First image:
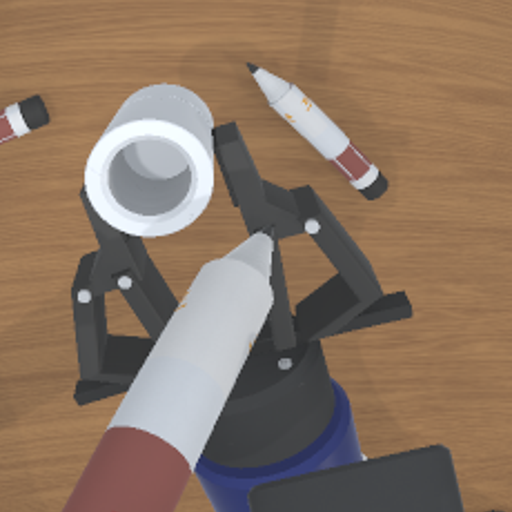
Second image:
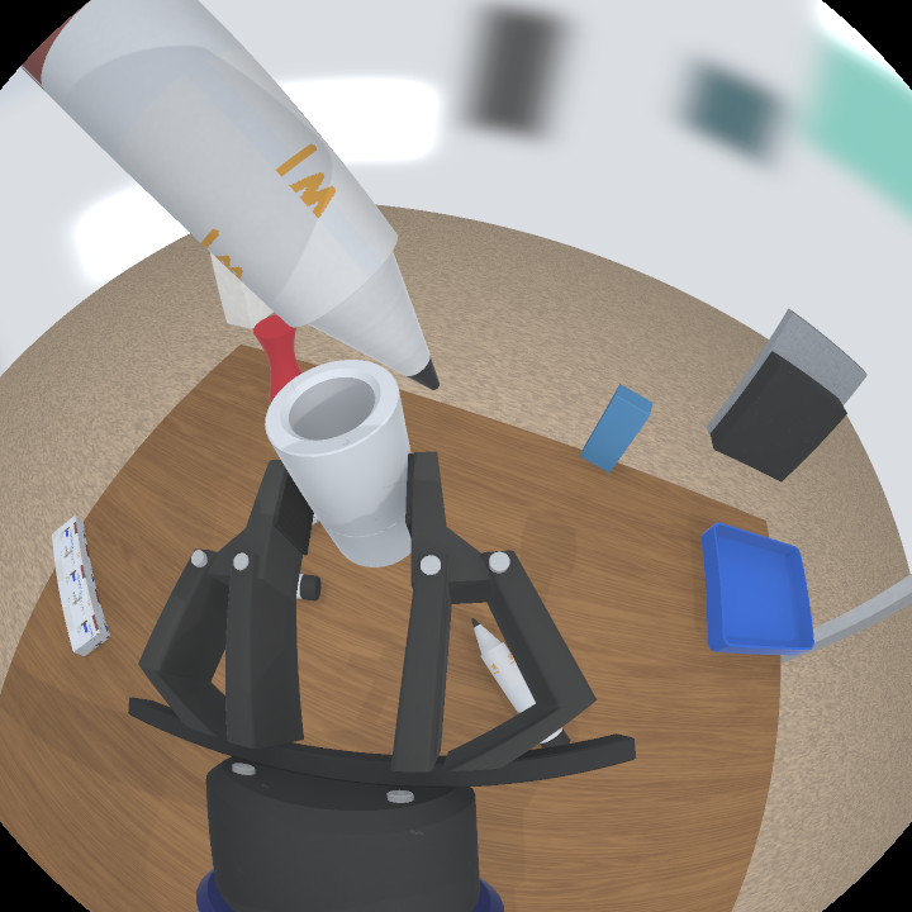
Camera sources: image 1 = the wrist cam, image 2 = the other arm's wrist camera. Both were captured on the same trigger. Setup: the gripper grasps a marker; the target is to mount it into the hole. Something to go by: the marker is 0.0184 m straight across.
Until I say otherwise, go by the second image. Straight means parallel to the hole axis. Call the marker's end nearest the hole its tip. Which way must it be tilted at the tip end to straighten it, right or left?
left
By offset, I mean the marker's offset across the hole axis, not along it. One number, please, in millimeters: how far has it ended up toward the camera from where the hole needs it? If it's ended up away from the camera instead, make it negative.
+24.7 mm
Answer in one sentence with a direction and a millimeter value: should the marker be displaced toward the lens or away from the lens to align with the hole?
It should be displaced 24.7 mm away from the lens.
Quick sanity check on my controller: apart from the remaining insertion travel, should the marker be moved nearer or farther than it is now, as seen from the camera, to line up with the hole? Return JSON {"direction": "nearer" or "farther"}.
{"direction": "farther"}
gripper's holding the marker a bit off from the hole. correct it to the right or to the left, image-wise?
to the left
